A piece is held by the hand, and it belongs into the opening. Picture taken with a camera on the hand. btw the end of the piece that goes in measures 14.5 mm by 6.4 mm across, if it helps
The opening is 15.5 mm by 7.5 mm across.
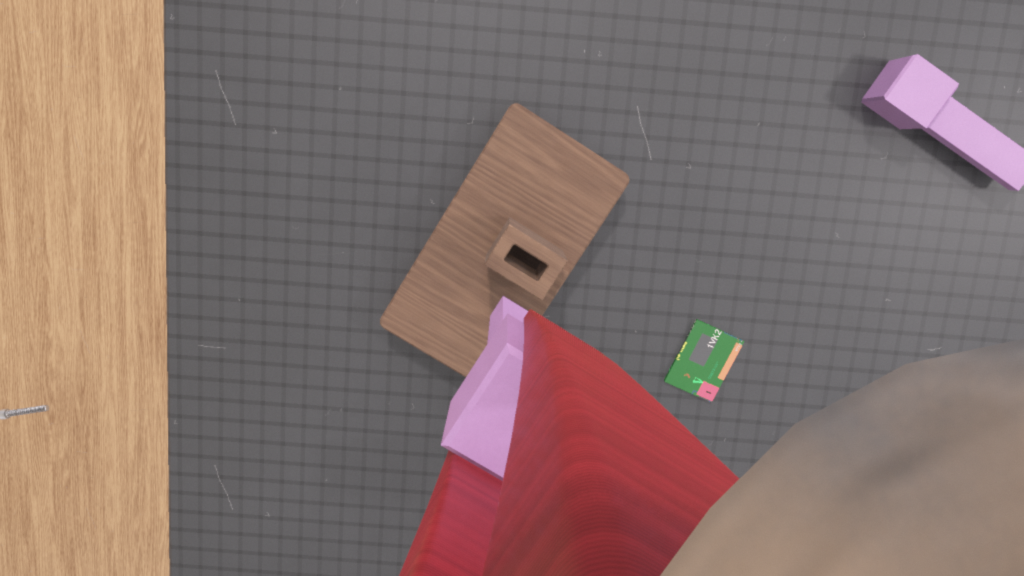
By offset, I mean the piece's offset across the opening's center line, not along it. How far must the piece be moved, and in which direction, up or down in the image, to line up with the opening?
1.3 mm up

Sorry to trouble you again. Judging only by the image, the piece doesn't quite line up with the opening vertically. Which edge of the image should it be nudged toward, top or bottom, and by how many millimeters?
Top, 1.3 mm

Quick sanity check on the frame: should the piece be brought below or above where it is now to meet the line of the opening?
Above

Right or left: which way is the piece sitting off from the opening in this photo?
left
